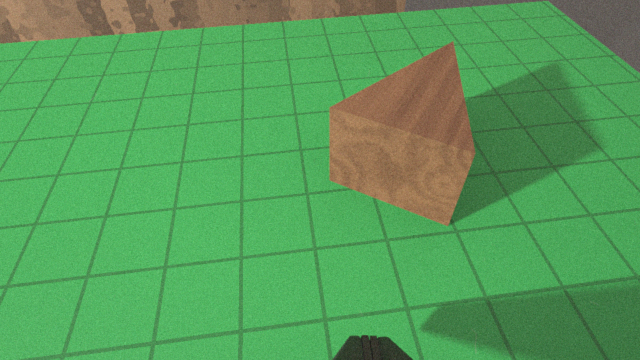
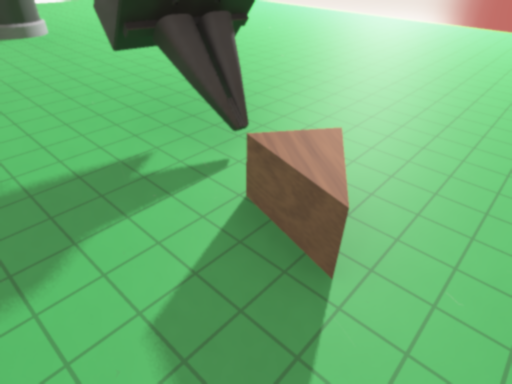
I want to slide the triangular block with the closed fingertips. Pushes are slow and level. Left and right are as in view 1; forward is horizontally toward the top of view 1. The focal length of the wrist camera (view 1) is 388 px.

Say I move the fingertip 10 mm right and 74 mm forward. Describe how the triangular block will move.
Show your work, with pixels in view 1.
The push goes from (368, 344) to (377, 163).
In view 1, it goes mostly up.
The center of mass is at (411, 134). Projected to the push's height, it's at (409, 145).
The push's line passes left of the center of mass.
Pushing up, left of the center of mass, turns it clockwise.
Answer: It slides, and turns clockwise by about 5° (seen from above).

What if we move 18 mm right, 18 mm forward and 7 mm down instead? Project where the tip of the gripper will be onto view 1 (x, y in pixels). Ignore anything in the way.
(416, 296)

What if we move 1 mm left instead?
(363, 344)
